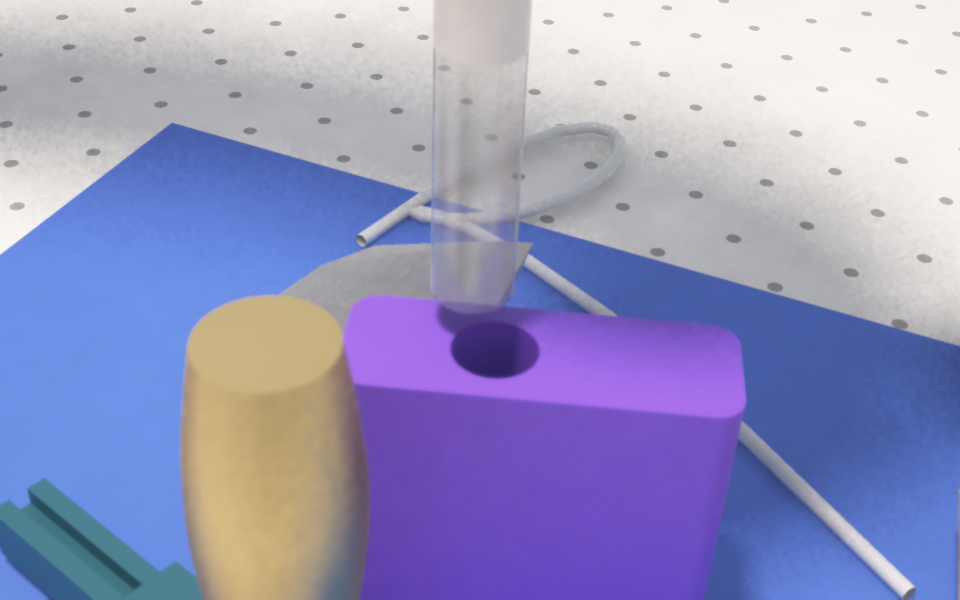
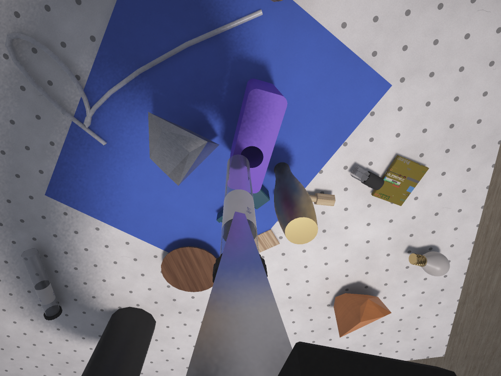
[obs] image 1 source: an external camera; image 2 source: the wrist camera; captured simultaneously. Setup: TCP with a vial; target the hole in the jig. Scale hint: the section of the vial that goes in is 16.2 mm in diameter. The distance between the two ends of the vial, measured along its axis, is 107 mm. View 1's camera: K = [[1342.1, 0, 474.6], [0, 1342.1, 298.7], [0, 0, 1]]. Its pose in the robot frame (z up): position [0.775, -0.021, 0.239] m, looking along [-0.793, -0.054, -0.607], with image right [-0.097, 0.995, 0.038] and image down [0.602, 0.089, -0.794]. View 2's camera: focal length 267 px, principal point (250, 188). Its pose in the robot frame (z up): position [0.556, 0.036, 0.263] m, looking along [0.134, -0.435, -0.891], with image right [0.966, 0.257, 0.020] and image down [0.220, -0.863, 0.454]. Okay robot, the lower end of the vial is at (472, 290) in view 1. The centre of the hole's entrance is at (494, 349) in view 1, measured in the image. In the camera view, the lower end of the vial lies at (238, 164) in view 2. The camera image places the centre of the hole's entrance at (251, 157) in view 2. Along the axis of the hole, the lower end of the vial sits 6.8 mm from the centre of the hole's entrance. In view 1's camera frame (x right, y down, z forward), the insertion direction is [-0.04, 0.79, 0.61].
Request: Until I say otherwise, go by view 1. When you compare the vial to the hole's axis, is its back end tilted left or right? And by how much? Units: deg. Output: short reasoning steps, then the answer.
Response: Tip at (472, 290)
50 mm back along its center line: (480, 60)
If it were straight, that would be at (483, 56)
The difference has a component of 2.2 px left
At about 5.89 px/mm, that's 2.2 / 5.89 = 0.4 mm
Its back end leans asin(0.4 / 50) = 0° that way
=> 0 deg
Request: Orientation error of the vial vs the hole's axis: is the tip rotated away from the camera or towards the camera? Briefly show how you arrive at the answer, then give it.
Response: If it were straight, the vial would be seen about 53° from end-on
It's seen about 51° from end-on
Its back end leans 53 - 51 = 2° towards the camera, so its tip points away from the camera
=> Away
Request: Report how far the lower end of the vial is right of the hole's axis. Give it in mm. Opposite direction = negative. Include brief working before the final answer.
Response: Tip at (472, 290), hole at (494, 349)
Gap along the axis ≈ 6.8 mm
Pushed straight in, it lands at (471, 318)
Its miss has a component of 25.4 px left
Scale that way ≈ 5.18 px/mm
Offset = 25.4 / 5.18 = 4.9 mm
=> -4.9
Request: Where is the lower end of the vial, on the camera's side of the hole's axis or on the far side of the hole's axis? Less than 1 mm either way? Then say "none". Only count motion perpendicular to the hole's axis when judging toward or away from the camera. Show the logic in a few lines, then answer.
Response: View 1: tip at (472, 290), hole at (494, 349)
View 2: tip at (238, 164), hole at (251, 157)
Let g be the gap along the axis, d the offset away from view 1's camera, and s the offset to the right in view 1
s ≈ -4.9 mm
In view 1 it looks 11.1 mm out along the axis: 0.77 g + 0.64 d + 0.01 s = 11.1
In view 2 it looks -10.1 mm across the axis (right is positive): -0.96 d + 0.27 s = -10.1
Solving: g = 6.9 mm, d = 9.1 mm
=> Far side
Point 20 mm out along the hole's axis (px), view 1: (500, 264)
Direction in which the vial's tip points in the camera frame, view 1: [-0.03, 0.78, 0.63]
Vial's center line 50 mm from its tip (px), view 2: (238, 199)
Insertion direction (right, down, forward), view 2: [-0.02, -0.45, 0.89]
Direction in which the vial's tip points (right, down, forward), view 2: [-0.05, -0.47, 0.88]
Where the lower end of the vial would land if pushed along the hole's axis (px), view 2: (238, 161)
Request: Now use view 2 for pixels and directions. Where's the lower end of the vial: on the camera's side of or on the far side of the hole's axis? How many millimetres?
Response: Far side, 3.0 mm
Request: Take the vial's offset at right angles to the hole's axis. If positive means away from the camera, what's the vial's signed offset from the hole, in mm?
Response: +3.0 mm
